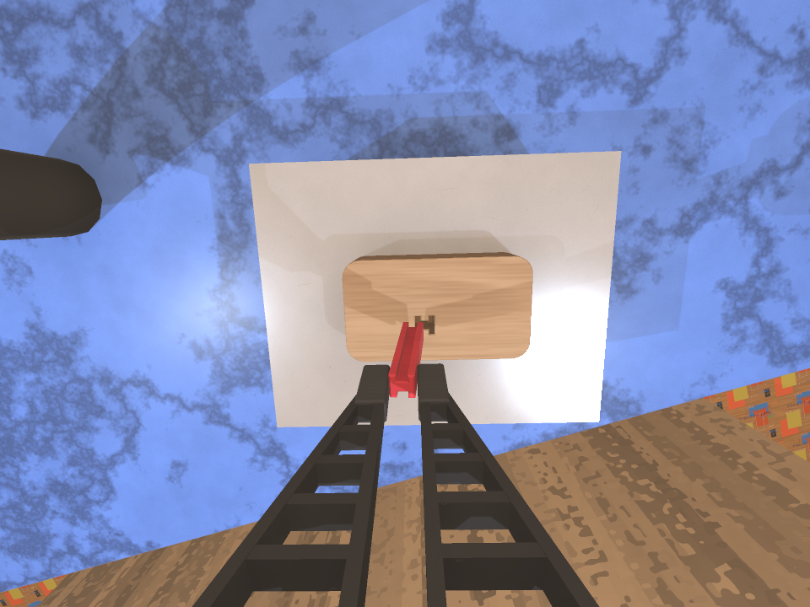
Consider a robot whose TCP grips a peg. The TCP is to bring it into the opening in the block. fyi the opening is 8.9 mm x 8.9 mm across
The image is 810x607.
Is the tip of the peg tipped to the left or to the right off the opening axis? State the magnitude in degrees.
right, 5°
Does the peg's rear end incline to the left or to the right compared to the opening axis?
left
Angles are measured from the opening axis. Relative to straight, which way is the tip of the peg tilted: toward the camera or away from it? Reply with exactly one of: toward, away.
toward
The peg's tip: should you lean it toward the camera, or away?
away
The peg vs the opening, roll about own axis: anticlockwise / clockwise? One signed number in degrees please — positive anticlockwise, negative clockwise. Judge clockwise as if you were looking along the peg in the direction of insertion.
0
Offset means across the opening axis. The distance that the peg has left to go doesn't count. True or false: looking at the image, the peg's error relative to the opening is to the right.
False
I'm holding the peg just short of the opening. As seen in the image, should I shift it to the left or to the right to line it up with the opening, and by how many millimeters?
To the right, 5.2 mm
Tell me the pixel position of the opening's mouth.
(424, 325)
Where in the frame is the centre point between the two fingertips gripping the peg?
(403, 373)
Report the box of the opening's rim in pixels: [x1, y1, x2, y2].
[415, 315, 434, 334]
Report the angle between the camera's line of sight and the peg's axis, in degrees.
25°
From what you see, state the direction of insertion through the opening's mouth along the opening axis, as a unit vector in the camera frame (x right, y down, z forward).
[0.02, -0.21, 0.98]
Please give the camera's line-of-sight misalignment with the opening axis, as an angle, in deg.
15°
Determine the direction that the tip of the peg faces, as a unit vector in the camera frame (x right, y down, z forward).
[0.11, -0.34, 0.93]
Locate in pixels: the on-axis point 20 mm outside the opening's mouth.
(426, 337)
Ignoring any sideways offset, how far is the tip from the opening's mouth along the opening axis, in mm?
10.5 mm
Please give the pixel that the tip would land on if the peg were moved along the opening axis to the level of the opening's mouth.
(413, 324)
